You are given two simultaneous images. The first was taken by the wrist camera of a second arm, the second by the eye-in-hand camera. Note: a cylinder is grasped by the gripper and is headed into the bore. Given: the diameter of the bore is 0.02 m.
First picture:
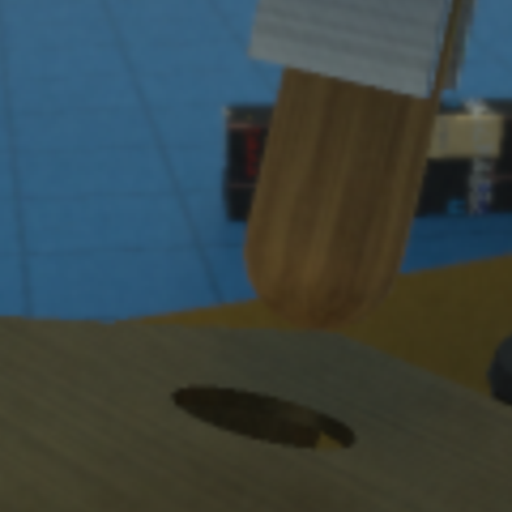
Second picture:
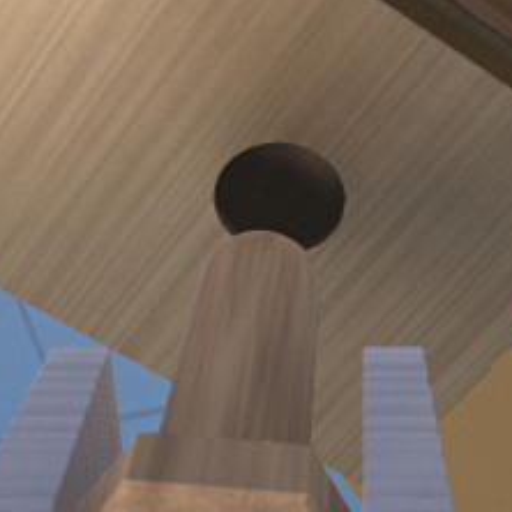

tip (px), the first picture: (304,325)
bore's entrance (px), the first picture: (264,417)
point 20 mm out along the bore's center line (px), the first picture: (310,231)
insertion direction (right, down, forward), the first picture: [-0.20, 0.98, 0.09]
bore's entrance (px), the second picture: (279,199)
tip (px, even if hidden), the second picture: (264,255)
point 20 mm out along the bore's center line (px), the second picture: (266,290)
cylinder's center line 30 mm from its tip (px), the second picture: (235,434)
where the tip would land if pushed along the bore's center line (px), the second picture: (271,210)
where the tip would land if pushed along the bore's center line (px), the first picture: (279,424)
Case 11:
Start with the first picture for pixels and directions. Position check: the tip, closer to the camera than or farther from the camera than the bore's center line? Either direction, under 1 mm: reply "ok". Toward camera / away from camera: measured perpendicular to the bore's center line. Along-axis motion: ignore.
closer
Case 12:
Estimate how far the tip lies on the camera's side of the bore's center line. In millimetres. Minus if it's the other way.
1
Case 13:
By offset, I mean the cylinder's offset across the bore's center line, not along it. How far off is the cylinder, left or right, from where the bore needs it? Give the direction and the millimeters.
2 mm right
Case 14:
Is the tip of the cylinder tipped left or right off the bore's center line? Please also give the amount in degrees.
0 deg
